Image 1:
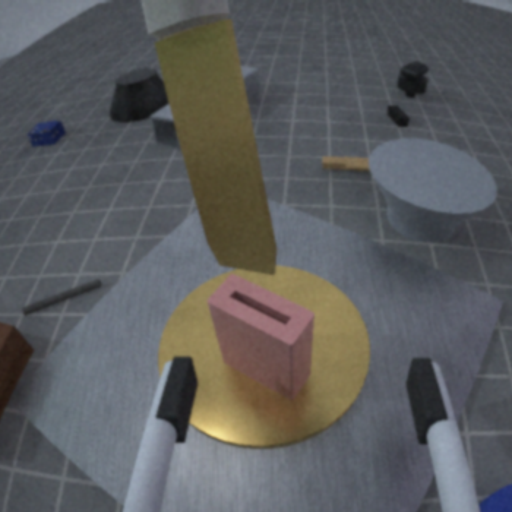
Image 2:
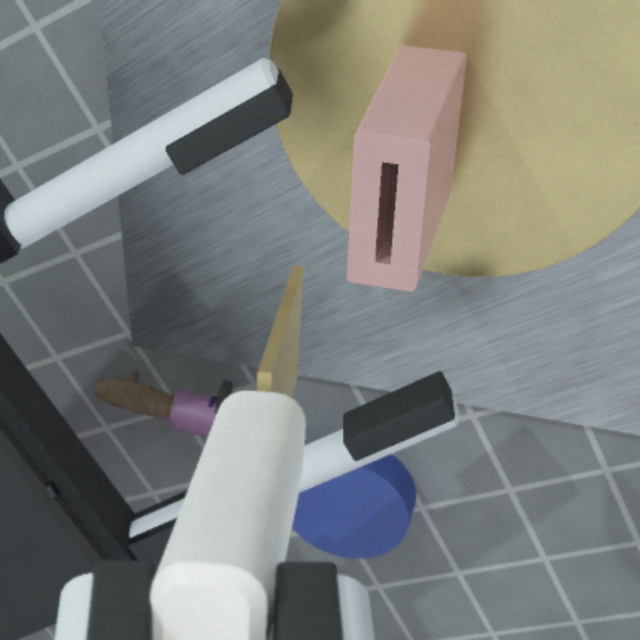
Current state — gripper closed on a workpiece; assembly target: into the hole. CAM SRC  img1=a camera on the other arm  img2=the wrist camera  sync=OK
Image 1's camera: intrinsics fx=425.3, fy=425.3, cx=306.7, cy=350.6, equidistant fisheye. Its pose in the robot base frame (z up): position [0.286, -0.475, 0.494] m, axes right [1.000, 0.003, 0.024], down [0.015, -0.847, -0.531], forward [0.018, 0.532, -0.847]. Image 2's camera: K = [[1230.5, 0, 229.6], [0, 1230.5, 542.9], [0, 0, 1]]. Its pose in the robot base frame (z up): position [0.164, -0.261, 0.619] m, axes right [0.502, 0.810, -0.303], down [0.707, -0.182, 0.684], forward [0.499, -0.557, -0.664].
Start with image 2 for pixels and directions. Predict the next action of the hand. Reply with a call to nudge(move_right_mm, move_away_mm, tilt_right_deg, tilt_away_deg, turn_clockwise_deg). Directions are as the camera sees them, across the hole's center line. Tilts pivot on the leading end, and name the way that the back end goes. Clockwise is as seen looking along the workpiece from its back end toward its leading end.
nudge(9.0, -9.2, -4, 19, 1)
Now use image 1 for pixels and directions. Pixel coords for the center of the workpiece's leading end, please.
(246, 269)
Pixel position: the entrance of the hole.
(259, 306)
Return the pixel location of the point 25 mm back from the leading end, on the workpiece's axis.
(226, 191)
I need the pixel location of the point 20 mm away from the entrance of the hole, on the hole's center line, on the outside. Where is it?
(255, 270)
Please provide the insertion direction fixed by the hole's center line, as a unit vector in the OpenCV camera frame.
[-0.02, 0.53, 0.85]
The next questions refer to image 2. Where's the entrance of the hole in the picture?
(386, 214)
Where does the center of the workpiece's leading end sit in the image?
(298, 311)
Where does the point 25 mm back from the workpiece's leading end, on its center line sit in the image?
(287, 350)
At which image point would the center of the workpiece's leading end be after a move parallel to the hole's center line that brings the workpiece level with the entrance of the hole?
(337, 230)
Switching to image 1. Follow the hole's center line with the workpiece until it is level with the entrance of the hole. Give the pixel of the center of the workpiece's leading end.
(255, 334)
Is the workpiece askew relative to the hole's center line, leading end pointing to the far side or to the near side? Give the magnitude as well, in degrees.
18 degrees to the near side
